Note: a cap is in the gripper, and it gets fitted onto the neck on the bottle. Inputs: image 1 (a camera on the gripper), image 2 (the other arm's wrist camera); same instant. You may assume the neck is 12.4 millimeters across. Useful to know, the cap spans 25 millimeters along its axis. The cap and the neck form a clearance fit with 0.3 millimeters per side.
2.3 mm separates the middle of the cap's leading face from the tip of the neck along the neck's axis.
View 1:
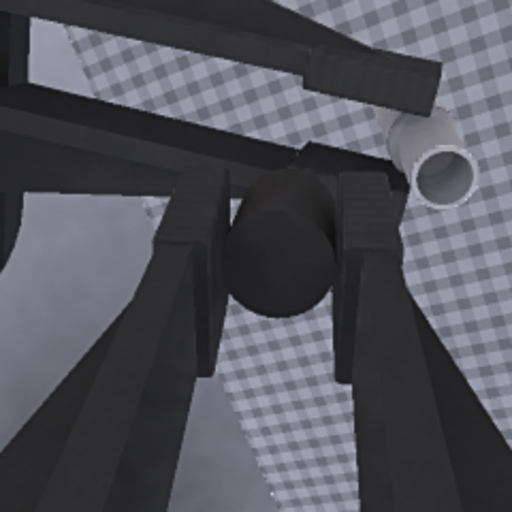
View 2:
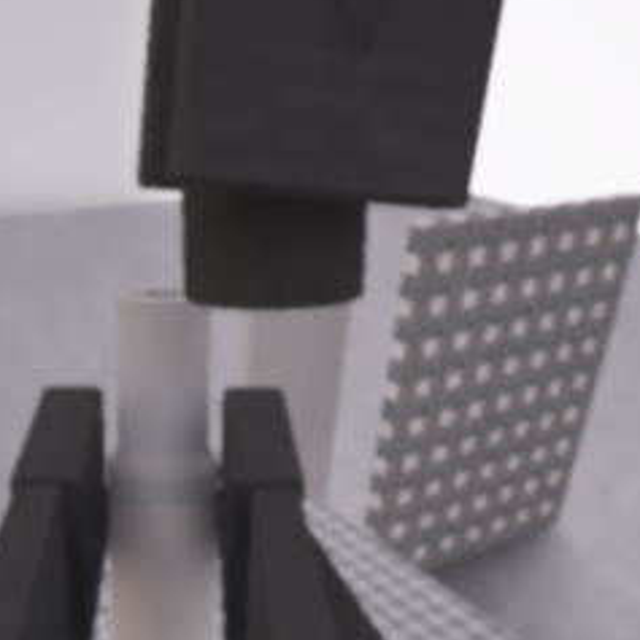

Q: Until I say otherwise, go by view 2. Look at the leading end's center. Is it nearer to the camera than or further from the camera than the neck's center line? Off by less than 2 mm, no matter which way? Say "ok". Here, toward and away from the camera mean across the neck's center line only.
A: Nearer
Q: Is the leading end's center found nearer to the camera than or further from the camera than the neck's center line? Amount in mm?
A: 26.3 mm nearer
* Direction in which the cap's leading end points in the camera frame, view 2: [0.04, 0.94, 0.35]
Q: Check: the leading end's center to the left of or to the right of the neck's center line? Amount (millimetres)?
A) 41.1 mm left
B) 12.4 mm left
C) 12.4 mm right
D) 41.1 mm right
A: C
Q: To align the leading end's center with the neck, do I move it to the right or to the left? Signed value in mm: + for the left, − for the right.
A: 12.4
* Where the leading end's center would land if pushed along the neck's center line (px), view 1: (288, 210)
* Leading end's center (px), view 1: (287, 215)
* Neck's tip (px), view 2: (163, 294)
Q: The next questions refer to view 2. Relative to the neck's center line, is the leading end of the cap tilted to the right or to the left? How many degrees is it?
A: 1.9° right
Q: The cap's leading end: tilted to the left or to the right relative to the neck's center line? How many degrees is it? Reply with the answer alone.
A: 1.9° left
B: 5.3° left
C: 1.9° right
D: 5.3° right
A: C
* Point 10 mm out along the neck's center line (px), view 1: (454, 196)
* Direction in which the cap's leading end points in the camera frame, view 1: [0.11, -0.36, 0.92]
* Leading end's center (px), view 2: (273, 296)
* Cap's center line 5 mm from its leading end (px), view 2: (273, 245)
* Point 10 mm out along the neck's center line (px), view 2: (163, 213)
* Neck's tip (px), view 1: (444, 178)
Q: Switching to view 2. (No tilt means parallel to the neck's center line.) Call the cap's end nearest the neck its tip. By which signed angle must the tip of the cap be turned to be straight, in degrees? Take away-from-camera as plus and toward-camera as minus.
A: -2.6°
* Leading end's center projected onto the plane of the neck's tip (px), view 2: (272, 319)
